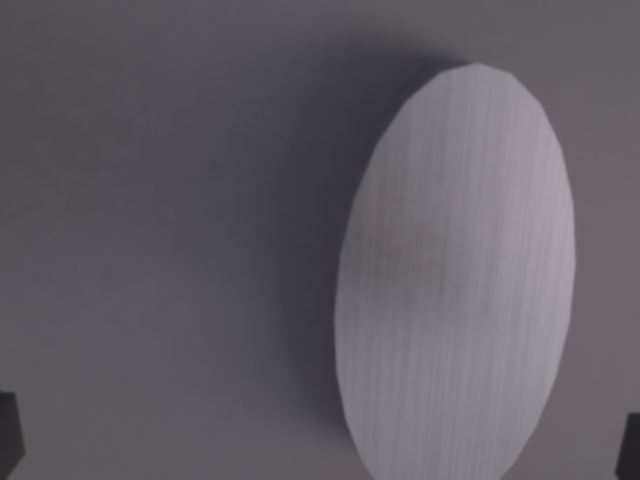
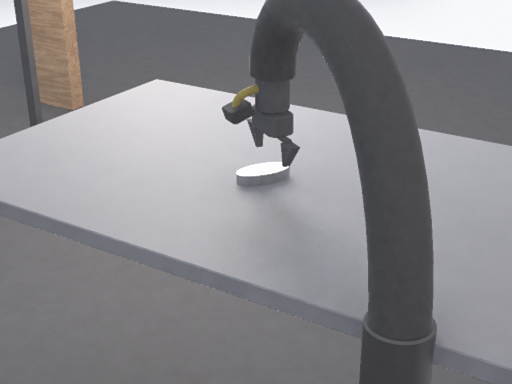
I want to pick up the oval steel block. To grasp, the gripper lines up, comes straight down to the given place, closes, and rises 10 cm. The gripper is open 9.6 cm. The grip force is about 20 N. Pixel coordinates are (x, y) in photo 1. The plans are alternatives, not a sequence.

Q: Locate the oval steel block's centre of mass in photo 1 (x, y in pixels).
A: [442, 299]

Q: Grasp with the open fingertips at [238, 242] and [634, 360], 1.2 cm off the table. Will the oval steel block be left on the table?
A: No

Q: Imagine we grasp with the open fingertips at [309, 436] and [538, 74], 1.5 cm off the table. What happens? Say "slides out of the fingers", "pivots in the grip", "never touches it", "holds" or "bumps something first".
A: slides out of the fingers

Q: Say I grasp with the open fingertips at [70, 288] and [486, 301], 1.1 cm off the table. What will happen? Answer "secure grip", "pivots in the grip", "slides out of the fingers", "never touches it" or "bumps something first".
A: bumps something first
